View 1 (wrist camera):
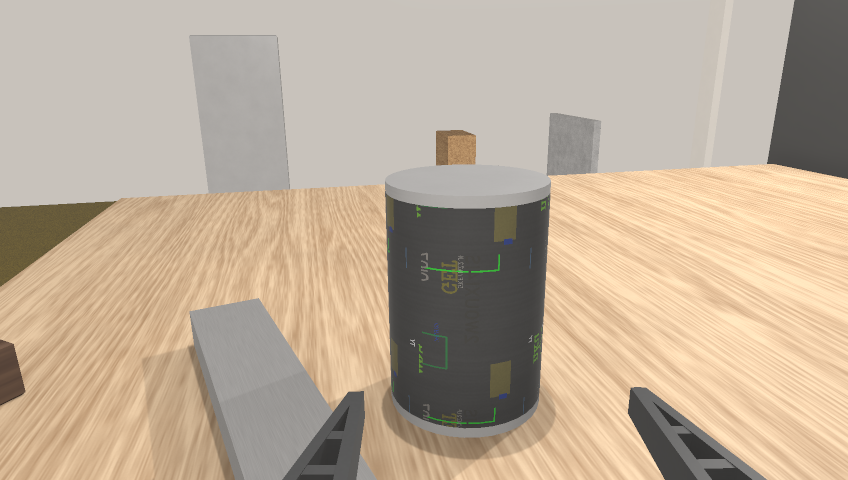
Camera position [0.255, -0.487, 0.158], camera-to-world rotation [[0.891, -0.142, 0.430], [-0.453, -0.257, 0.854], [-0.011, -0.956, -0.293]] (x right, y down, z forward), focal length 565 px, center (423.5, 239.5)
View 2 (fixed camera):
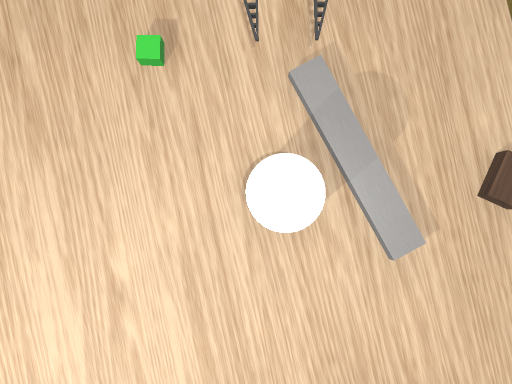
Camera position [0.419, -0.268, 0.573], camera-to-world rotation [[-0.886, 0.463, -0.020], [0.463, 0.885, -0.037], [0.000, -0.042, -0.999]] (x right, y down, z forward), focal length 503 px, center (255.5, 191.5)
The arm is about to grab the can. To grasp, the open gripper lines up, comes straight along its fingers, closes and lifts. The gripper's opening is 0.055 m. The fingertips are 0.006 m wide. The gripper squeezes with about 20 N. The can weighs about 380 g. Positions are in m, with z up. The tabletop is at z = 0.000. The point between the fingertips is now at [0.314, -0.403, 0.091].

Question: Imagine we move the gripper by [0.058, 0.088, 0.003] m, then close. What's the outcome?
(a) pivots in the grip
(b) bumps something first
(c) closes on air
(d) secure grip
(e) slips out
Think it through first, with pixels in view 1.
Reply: Open fingertips: [422, 240] and [565, 238]
Their height above the table: 0.094 m
Way in: clear.
Between the pads: nothing. They close 0.007 m short of it.
Answer: c

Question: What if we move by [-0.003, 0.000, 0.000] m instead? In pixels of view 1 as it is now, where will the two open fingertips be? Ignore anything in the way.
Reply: [350, 408] and [618, 404]

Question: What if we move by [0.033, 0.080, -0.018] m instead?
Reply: [370, 313] and [522, 310]

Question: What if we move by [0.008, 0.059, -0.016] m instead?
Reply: [321, 345] and [498, 343]

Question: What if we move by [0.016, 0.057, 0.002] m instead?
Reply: [345, 290] and [525, 287]
